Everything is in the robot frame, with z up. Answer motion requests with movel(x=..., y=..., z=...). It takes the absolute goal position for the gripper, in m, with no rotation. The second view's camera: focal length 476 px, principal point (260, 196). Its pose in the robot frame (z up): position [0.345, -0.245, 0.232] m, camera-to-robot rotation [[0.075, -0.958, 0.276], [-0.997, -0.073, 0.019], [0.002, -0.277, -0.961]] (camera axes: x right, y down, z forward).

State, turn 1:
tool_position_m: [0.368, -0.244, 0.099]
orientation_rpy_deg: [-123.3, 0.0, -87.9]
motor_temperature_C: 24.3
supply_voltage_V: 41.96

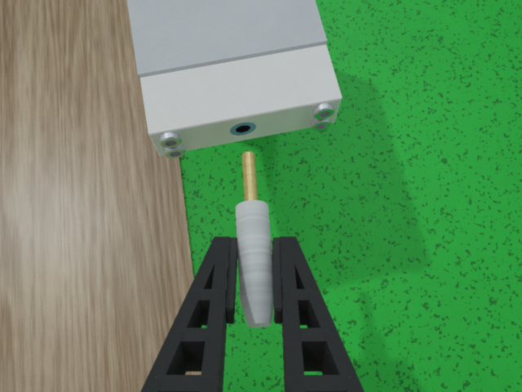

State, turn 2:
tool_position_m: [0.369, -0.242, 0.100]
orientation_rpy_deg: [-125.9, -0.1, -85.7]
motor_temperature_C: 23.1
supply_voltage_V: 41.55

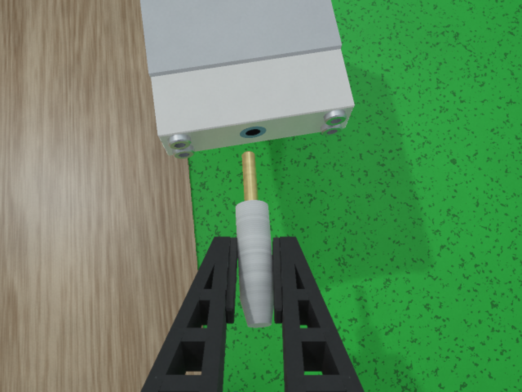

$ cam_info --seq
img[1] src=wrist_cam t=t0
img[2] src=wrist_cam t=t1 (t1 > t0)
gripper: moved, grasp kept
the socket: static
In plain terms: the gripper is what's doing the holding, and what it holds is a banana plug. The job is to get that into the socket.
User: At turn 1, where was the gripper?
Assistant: [0.368, -0.244, 0.099]
